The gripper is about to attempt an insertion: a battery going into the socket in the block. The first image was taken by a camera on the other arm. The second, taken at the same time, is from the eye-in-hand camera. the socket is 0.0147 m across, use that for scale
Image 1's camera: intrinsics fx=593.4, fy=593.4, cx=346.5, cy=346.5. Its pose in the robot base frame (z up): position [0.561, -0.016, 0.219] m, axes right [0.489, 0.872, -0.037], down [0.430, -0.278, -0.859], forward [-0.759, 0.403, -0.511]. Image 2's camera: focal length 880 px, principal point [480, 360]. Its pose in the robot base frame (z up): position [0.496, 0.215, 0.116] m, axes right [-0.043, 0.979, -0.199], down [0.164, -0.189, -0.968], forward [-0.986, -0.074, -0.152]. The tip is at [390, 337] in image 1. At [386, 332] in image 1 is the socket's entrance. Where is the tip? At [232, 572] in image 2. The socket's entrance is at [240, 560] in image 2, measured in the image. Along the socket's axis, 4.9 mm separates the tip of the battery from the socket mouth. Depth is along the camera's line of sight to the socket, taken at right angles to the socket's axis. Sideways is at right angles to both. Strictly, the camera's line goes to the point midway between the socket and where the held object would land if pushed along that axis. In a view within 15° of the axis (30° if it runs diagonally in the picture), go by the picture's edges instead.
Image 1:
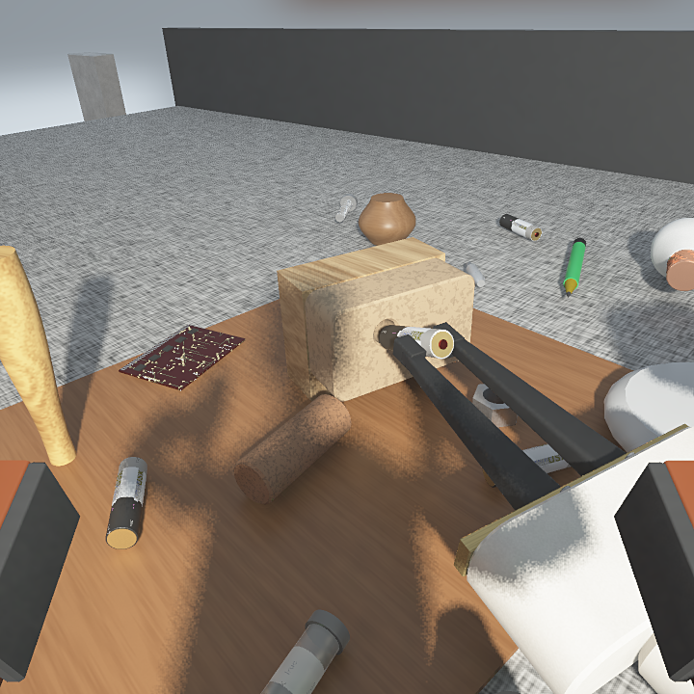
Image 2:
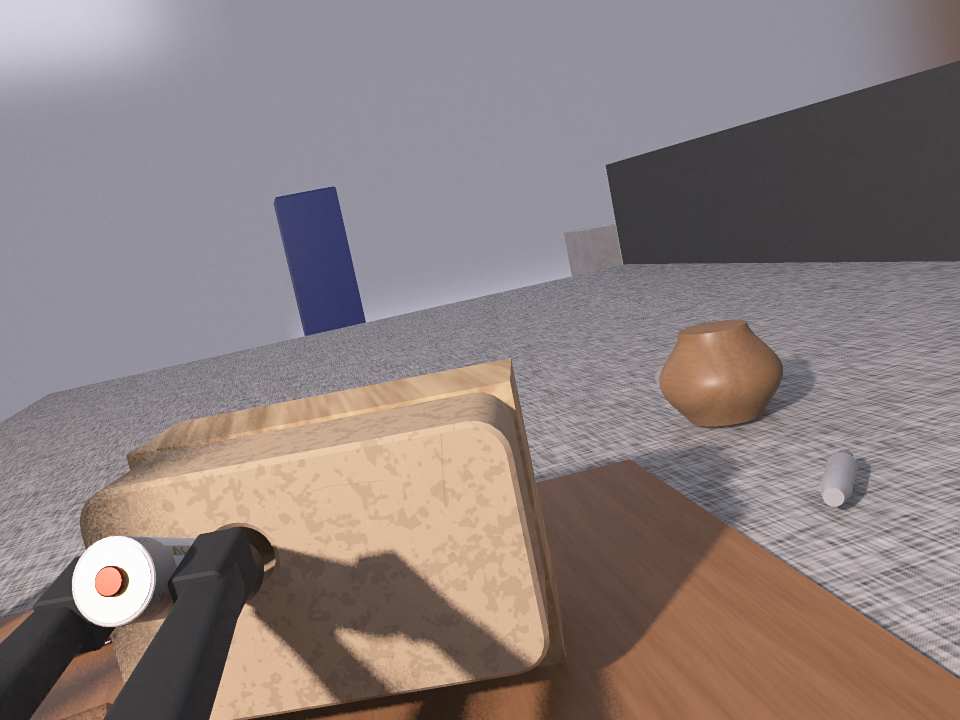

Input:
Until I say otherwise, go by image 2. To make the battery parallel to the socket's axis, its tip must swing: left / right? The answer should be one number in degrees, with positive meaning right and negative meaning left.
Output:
-4
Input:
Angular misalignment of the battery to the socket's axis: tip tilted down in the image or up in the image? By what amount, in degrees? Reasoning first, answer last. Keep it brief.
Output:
Tip at [232, 572]
50 mm back along its center line: [112, 581]
If it were straight, that would be at [133, 698]
The difference has a component of 106.2 px up in the image
At about 5.84 px/mm, that's 106.2 / 5.84 = 18.2 mm
Its back end leans asin(18.2 / 50) = 21° that way, so its tip points down in the image
Answer: Down, 21°
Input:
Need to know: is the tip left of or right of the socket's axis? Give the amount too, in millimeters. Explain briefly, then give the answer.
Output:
Tip at [232, 572], socket at [240, 560]
Gap along the axis ≈ 4.9 mm
Pushed straight in, it lands at [240, 563]
Its miss has a component of 0.9 px left
Scale that way ≈ 4.46 px/mm
Offset = 0.9 / 4.46 = 0.2 mm
Answer: Left, 0.2 mm
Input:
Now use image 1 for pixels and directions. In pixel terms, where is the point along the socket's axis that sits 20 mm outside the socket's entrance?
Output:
[406, 347]
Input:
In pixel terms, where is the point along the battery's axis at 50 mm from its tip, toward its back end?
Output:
[442, 344]
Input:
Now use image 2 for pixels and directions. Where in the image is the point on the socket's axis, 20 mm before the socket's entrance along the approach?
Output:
[209, 599]
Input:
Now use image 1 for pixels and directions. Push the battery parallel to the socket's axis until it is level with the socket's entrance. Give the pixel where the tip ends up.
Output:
[385, 333]
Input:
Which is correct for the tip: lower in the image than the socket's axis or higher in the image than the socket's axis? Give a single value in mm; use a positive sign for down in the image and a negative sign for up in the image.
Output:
0.8
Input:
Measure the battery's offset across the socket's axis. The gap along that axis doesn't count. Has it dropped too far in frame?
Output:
Yes
